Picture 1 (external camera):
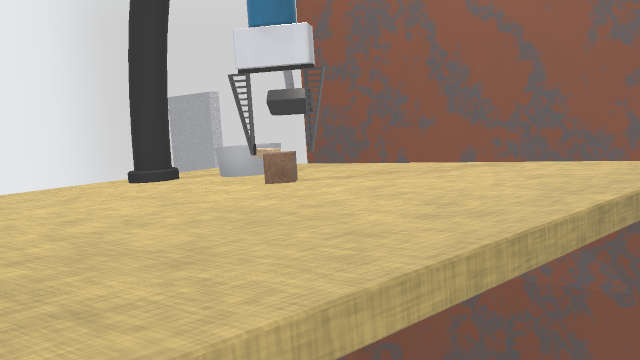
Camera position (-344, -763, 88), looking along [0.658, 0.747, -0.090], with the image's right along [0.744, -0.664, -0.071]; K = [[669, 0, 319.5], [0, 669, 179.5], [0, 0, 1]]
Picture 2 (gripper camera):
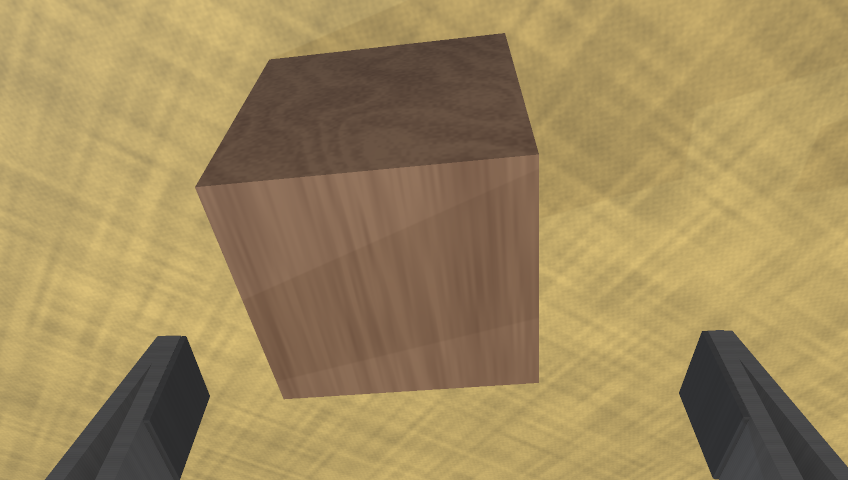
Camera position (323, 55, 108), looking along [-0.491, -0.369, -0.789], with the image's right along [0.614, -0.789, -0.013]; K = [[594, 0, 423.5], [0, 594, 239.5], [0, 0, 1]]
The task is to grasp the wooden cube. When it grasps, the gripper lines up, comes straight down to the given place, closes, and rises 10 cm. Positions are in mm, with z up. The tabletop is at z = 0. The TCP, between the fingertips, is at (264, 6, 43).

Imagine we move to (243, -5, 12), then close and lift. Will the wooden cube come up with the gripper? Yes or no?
No

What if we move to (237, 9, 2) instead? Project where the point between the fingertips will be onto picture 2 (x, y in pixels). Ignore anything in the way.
(361, 282)

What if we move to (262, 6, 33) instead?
(436, 325)

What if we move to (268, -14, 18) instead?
(526, 300)

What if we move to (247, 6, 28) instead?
(387, 348)
